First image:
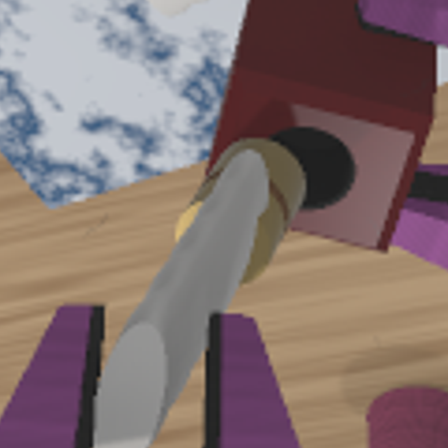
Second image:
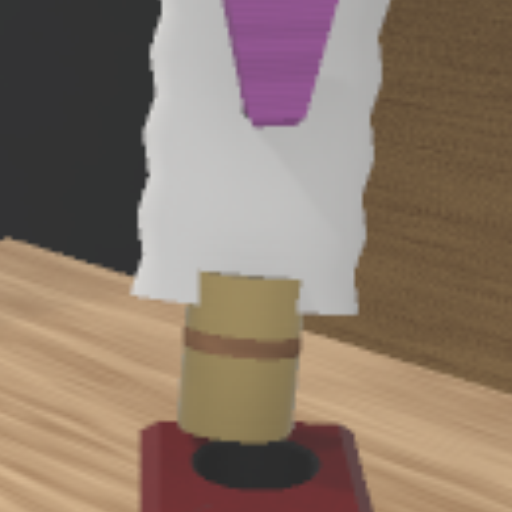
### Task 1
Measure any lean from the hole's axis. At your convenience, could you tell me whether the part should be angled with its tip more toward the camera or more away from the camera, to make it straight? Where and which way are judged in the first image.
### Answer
Toward
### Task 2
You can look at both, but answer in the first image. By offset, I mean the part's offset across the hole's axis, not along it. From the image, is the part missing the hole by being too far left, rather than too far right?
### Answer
Yes
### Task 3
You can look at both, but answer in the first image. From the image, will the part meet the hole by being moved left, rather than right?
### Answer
No
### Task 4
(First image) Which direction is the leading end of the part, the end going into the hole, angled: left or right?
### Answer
right
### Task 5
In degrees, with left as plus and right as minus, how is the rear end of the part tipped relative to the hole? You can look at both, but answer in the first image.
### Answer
+11°
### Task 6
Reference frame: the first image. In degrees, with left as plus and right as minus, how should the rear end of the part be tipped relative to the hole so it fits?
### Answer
-11°
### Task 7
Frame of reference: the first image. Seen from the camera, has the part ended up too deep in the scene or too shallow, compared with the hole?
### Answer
Too deep
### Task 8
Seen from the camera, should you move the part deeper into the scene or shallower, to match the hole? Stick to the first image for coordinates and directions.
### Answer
Shallower
